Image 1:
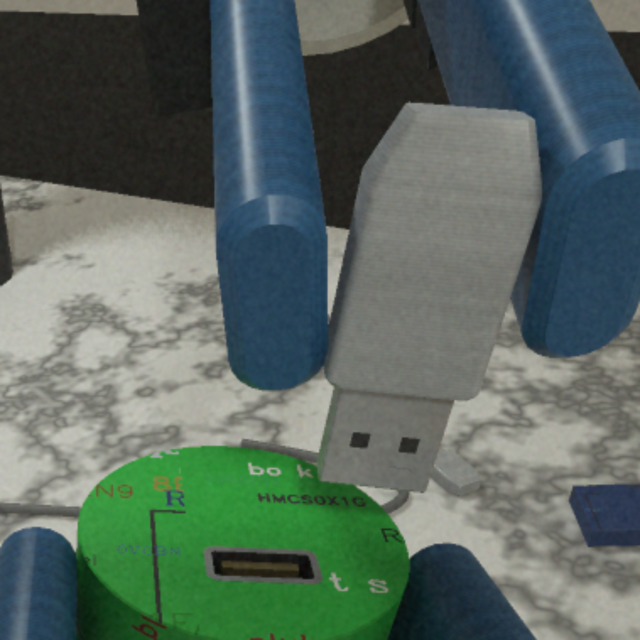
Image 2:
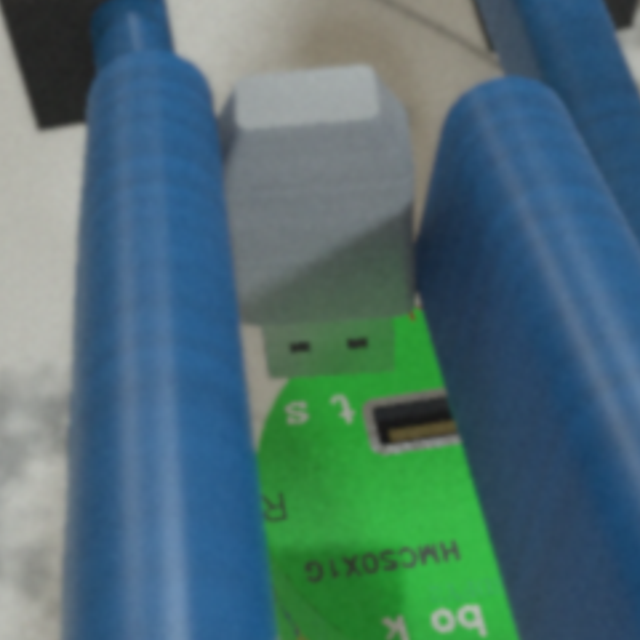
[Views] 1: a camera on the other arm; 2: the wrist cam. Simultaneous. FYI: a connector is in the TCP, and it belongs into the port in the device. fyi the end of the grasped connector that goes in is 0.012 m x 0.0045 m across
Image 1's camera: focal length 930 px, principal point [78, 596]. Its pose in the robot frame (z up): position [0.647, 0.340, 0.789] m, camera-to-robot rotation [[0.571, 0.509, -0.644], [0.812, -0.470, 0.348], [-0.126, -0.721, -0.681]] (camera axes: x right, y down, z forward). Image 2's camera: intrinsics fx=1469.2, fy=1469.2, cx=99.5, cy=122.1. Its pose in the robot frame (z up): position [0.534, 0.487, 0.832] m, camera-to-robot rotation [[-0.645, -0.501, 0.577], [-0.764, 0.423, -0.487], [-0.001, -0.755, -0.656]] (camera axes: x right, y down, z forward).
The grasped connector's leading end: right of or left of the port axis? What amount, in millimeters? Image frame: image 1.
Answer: 9.7 mm right
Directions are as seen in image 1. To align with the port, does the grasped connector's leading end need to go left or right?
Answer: left
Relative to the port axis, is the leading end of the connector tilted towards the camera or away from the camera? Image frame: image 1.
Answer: towards
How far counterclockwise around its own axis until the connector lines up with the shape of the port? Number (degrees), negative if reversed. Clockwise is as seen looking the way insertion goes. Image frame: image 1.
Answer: 7
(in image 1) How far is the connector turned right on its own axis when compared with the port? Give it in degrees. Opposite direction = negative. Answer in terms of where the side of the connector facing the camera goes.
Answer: -7
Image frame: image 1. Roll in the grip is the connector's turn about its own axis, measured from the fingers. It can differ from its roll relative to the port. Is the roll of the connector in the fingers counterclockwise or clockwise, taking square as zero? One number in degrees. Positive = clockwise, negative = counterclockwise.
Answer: 0
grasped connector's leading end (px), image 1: [369, 478]
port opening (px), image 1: [262, 565]
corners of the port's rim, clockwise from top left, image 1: [210, 551], [308, 555], [315, 579], [214, 575]
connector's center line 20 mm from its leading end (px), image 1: [416, 307]
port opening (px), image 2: [435, 417]
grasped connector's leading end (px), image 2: [330, 356]
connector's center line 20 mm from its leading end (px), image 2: [318, 234]
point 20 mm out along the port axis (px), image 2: [435, 295]
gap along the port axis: 13.3 mm
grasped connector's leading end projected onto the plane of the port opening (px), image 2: [336, 433]
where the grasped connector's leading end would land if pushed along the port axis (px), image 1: [343, 568]
